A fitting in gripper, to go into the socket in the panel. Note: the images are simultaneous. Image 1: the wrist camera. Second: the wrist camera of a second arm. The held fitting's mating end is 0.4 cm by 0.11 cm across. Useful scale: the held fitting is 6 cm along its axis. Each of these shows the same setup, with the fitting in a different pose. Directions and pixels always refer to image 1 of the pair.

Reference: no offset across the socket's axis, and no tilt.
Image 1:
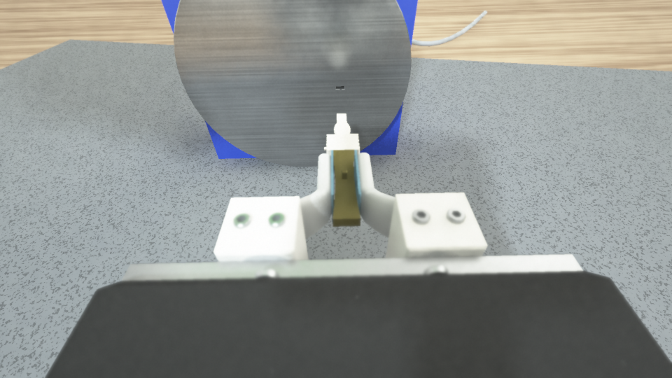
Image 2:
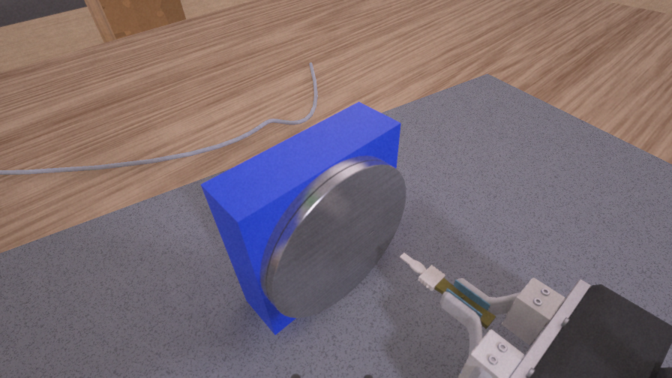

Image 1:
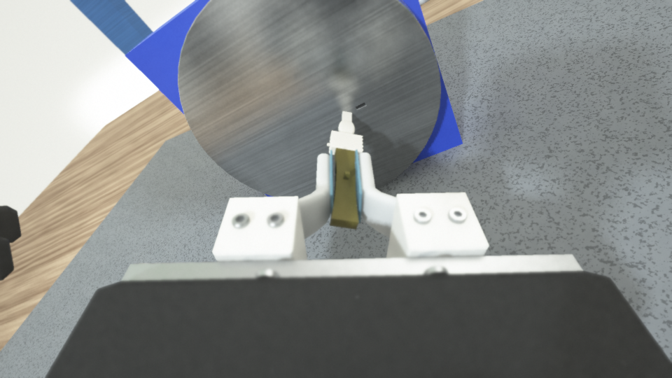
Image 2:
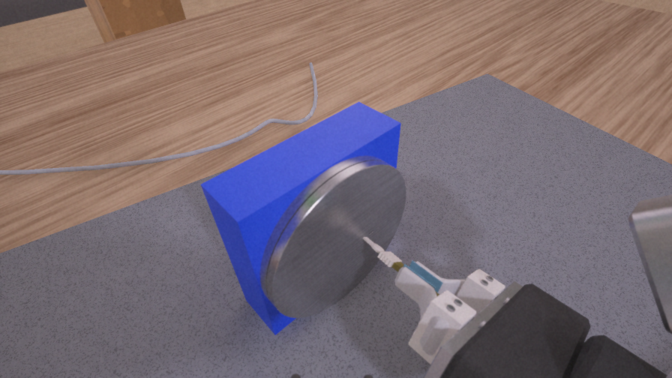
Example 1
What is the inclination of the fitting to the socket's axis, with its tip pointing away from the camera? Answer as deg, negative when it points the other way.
0
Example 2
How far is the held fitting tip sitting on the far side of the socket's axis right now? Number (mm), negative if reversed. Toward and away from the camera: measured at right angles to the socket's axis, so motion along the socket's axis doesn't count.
+2.3
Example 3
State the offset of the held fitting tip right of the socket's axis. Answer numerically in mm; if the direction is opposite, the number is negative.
-6.0
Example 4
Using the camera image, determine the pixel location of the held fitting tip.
(347, 112)
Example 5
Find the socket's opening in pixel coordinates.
(360, 106)
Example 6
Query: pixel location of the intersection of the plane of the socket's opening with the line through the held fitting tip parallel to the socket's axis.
(347, 112)
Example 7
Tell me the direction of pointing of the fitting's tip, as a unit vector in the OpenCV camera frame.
[0.04, -0.71, 0.70]

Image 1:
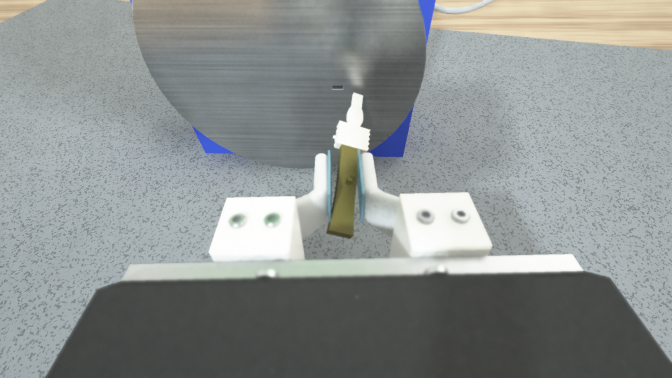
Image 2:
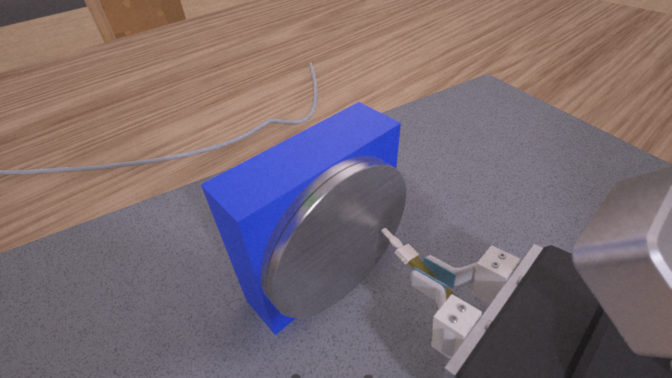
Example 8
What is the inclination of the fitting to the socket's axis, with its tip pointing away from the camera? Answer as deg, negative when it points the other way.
-10
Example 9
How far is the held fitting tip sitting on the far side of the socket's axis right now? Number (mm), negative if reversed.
+1.3
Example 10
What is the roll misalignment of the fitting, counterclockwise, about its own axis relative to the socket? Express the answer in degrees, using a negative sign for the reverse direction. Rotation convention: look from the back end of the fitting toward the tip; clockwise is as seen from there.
-19
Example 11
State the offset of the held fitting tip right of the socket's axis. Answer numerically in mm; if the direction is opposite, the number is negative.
+8.3
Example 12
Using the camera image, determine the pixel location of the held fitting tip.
(357, 95)
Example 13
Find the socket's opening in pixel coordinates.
(337, 87)
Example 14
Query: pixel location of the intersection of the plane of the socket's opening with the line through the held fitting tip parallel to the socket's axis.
(357, 91)
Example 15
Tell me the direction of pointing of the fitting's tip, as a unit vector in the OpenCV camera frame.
[0.13, -0.87, 0.48]
